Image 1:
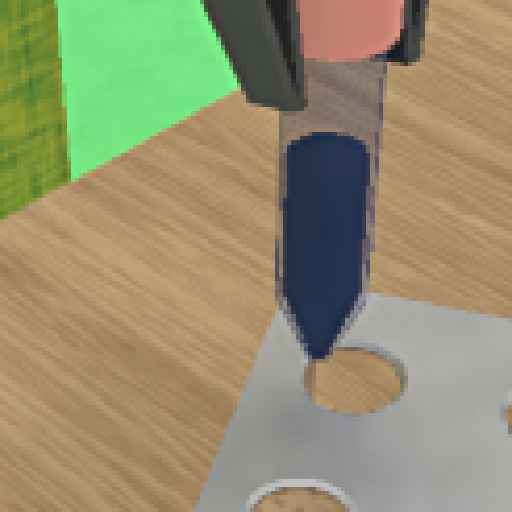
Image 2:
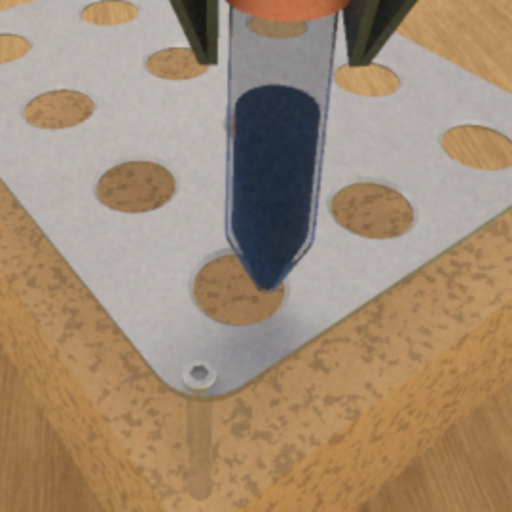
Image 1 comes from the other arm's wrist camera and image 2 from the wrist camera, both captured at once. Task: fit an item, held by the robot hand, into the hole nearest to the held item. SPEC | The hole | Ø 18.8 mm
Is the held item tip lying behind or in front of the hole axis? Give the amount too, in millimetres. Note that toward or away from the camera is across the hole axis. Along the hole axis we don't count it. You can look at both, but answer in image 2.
in front, 3.9 mm
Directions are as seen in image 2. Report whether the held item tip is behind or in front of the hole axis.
in front
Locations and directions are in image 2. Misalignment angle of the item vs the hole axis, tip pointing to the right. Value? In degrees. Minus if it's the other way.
0
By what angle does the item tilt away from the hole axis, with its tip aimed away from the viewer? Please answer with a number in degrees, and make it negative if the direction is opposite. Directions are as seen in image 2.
1
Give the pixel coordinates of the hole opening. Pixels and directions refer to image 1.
(351, 376)
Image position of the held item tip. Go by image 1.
(317, 356)
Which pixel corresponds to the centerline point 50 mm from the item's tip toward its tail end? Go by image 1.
(330, 121)
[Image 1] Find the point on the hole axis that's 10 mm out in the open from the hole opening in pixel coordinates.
(355, 335)
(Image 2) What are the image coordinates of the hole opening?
(239, 284)
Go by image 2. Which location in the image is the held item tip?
(266, 285)
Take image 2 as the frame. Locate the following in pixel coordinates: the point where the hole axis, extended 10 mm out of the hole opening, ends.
(240, 249)
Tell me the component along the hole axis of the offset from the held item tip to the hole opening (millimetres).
4.5 mm
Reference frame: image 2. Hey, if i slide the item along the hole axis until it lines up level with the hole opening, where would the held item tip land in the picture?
(265, 301)
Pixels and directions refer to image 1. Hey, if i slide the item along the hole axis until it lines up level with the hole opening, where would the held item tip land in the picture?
(316, 374)
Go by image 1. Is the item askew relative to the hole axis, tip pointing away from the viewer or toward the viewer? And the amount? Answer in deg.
toward, 1°
